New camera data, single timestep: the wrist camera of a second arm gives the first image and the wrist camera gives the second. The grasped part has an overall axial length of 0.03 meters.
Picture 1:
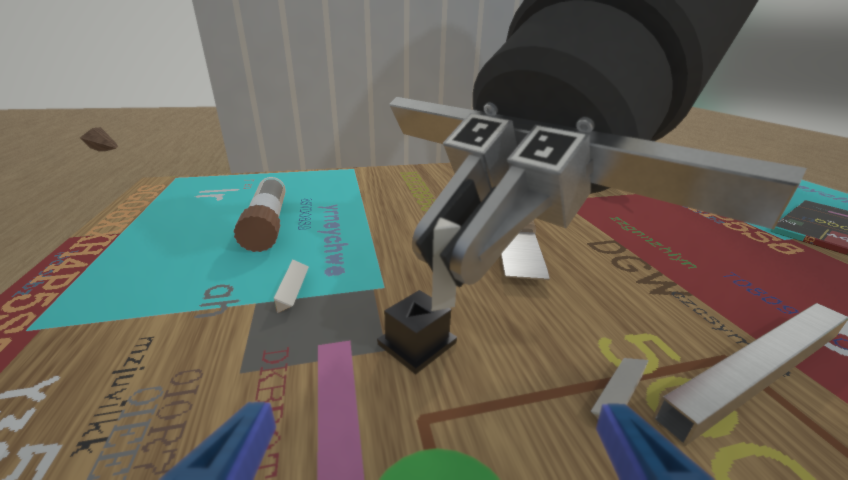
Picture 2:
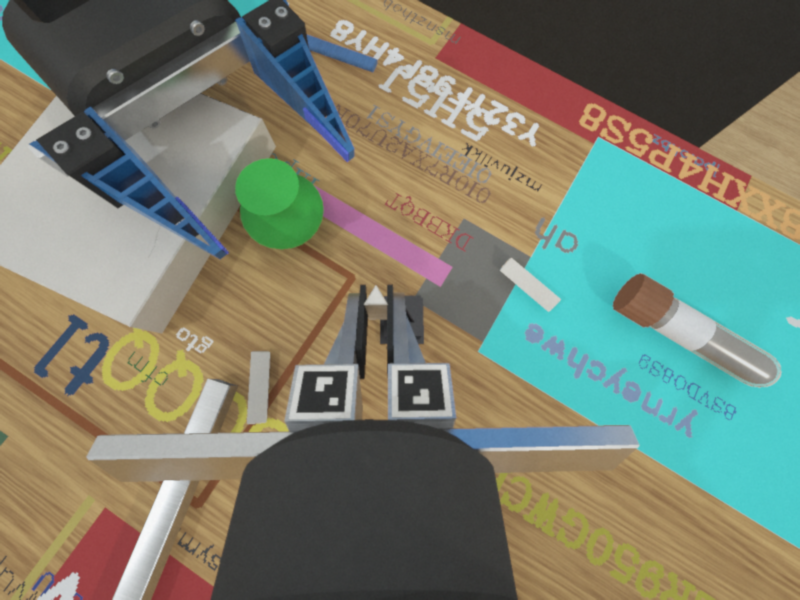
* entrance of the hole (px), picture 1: (417, 309)
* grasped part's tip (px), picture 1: (441, 305)
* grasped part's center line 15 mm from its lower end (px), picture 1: (442, 266)
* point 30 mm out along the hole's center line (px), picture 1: (419, 232)
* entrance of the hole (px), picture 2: (402, 315)
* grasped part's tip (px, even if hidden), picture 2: (378, 314)
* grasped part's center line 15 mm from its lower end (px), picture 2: (377, 306)
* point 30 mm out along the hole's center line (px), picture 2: (405, 301)
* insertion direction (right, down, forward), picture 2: [-0.04, 0.24, 0.97]
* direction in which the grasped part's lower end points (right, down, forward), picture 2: [-0.04, 0.26, 0.97]
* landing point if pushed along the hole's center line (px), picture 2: (379, 317)
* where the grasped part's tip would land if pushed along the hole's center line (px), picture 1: (440, 322)
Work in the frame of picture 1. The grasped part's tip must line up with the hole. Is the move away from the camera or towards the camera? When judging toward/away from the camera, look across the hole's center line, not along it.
away
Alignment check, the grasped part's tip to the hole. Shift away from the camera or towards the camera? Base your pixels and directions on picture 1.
away
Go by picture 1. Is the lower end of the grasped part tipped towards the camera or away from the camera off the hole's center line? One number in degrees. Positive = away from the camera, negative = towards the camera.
+0.7
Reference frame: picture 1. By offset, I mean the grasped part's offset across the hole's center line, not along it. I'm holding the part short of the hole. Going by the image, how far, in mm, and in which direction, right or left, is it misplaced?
8 mm, right
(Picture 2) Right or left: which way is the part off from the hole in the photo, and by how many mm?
Left, 10 mm
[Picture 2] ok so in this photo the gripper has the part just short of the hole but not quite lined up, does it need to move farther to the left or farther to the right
farther to the right
